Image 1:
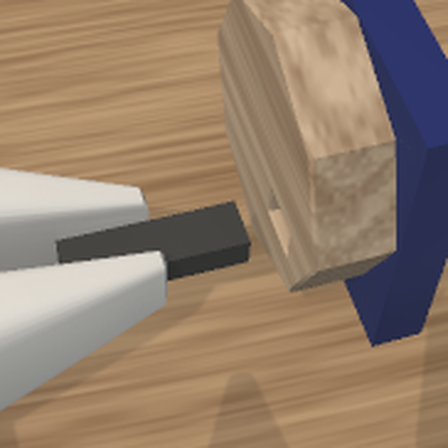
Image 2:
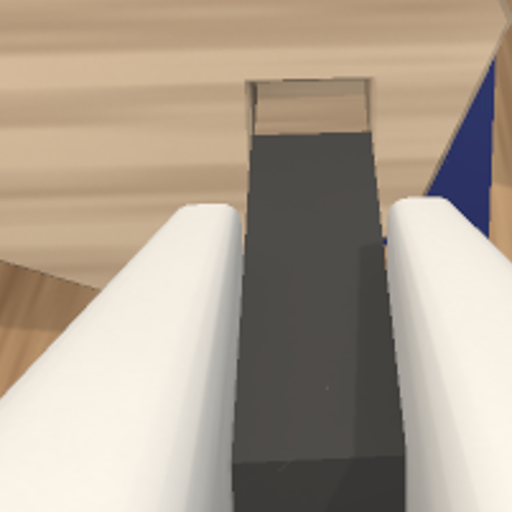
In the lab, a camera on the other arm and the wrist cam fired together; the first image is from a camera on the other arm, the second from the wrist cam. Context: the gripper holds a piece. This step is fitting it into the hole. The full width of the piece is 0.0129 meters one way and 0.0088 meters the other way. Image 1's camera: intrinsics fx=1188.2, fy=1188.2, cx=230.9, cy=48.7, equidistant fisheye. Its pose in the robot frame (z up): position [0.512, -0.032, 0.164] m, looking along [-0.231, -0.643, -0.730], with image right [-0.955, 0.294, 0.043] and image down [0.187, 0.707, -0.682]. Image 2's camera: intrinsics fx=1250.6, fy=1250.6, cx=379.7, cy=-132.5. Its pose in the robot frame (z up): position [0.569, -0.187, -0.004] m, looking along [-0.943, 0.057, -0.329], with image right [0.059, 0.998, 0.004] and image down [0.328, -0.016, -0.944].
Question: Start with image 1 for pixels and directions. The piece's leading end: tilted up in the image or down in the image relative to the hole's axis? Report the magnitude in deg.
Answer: 0°
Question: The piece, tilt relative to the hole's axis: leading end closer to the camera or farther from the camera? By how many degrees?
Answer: 0°
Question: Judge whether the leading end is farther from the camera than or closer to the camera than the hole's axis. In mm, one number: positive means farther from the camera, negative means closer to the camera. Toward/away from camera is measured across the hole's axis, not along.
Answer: 0.2
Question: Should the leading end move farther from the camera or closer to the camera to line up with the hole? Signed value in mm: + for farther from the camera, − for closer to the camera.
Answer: -0.2
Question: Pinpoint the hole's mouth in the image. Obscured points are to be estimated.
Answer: [278, 222]
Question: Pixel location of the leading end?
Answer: [241, 231]
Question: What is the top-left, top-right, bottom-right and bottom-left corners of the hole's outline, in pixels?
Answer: [271, 189], [289, 233], [286, 254], [268, 211]
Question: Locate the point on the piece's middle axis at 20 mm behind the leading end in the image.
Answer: [163, 249]
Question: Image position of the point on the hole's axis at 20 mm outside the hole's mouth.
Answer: [201, 239]
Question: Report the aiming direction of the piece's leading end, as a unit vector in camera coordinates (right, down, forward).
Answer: [0.95, -0.19, 0.23]
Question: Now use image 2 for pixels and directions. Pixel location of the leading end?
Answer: [312, 168]
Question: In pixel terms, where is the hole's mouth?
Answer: [311, 120]
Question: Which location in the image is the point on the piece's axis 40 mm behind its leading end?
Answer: [318, 451]
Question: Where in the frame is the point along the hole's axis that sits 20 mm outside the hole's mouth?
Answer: [312, 223]
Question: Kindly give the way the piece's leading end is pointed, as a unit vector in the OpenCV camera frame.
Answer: [-0.06, -0.33, 0.94]
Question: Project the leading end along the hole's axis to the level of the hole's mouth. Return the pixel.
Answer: [311, 122]
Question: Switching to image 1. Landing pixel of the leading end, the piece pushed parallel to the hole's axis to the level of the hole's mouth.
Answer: [278, 222]
